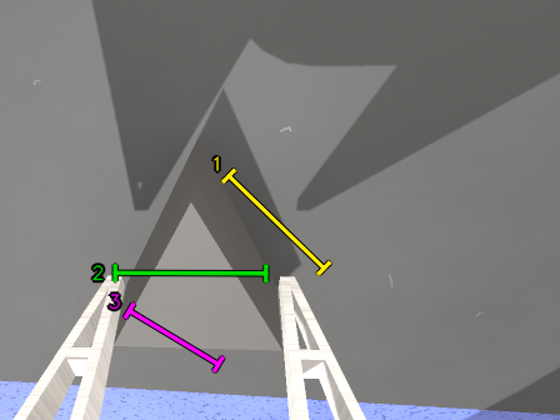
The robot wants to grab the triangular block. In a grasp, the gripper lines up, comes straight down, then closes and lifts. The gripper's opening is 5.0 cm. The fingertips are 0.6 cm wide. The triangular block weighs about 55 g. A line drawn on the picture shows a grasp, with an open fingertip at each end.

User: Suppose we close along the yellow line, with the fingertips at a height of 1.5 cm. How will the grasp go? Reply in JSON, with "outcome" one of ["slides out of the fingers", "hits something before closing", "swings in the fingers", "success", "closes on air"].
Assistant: {"outcome": "closes on air"}
